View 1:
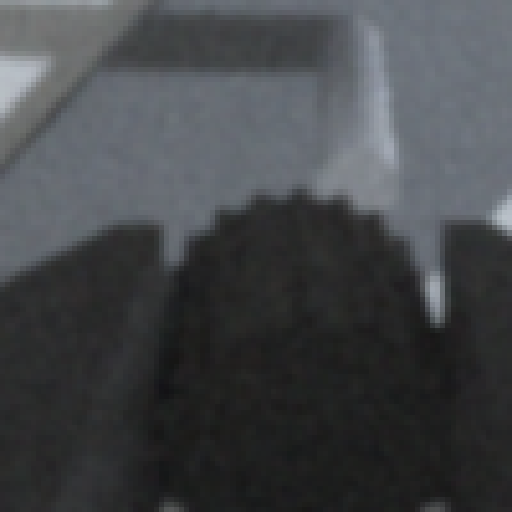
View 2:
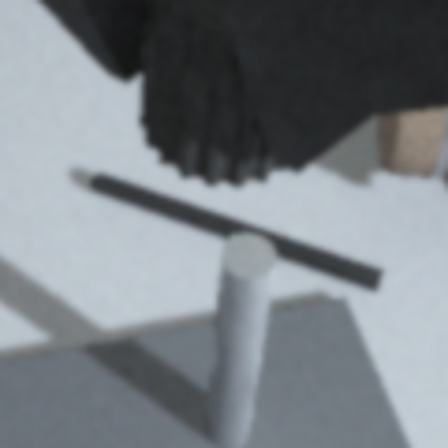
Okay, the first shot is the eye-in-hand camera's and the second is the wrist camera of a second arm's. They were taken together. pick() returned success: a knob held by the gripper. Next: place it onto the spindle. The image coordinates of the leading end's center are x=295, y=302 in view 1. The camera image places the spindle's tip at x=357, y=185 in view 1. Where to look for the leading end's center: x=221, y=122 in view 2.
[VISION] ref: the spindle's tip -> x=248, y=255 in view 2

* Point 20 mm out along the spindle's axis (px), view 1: x=364, y=278
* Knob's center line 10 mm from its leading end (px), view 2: x=230, y=59
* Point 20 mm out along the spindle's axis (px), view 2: x=262, y=149
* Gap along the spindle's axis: 22.0 mm
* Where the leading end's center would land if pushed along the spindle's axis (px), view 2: x=211, y=241
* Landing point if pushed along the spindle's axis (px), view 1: x=298, y=196

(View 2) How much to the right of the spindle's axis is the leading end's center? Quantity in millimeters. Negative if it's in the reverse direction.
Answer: -4.7

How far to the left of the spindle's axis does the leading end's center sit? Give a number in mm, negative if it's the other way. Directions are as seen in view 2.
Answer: 4.7

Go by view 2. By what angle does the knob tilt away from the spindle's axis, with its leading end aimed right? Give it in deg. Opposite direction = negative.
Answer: -2.2

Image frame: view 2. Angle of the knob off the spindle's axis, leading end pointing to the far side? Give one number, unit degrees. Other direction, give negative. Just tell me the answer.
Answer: 1.2

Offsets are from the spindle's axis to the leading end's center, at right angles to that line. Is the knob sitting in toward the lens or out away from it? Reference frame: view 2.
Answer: out

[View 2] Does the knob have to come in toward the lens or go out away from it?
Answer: in

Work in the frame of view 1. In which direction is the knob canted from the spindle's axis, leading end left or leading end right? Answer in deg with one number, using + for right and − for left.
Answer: -2.5
